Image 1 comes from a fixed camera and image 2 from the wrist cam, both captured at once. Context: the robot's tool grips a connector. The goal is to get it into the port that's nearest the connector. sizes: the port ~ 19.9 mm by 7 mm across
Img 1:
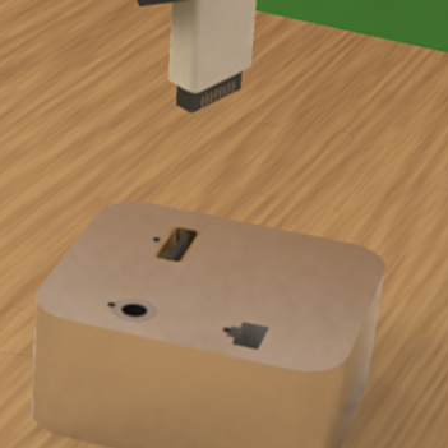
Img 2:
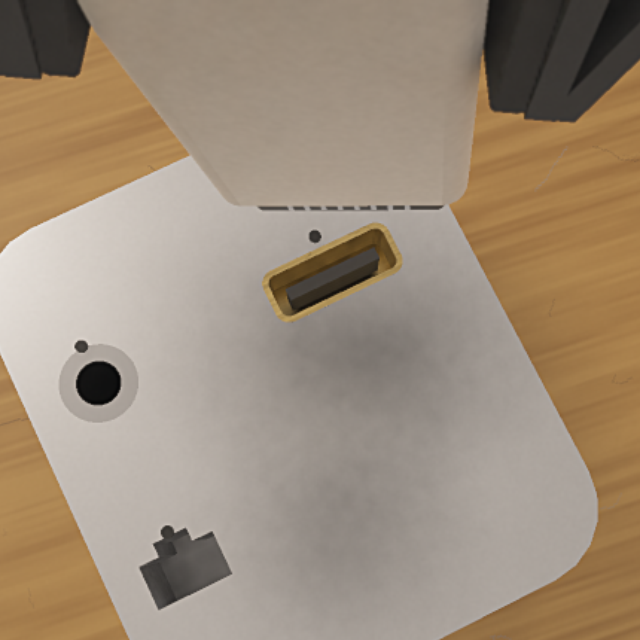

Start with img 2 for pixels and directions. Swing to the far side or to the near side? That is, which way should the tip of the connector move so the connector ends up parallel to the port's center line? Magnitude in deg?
4° to the near side

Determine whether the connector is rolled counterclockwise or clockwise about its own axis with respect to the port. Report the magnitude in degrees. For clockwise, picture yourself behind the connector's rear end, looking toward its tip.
28° clockwise

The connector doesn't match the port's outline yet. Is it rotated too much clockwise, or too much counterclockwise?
It's rotated too much clockwise.

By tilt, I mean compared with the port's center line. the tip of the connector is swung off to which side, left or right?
right

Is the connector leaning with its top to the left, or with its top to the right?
Top to the left

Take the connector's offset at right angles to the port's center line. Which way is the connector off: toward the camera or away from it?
Toward the camera, 4.6 mm.

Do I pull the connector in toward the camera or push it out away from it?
Push it out away from the camera, 4.6 mm.

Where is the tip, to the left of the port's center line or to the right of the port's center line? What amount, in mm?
2.1 mm right

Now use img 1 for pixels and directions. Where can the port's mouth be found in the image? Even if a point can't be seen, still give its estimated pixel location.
[177, 244]

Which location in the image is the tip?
[208, 96]

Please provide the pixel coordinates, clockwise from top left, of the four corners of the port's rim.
[175, 226], [199, 231], [179, 262], [155, 257]

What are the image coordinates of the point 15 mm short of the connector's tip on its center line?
[211, 47]

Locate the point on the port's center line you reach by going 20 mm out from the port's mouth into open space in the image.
[183, 180]

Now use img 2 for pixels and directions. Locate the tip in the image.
[350, 179]

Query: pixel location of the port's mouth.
[332, 272]

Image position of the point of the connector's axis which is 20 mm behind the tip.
[324, 89]

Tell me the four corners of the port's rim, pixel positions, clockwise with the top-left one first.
[265, 279], [379, 225], [399, 264], [285, 319]

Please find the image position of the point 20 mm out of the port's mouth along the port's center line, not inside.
[332, 226]

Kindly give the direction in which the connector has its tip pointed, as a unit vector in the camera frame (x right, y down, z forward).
[0.11, 0.06, 0.99]

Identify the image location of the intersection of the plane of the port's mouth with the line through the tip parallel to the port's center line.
[345, 300]

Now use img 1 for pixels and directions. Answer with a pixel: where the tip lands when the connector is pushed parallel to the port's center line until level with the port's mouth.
[194, 248]

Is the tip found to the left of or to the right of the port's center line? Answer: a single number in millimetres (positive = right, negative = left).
4.8

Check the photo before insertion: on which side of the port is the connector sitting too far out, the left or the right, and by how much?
The right, 4.8 mm

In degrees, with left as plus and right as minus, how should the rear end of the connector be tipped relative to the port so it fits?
-2°
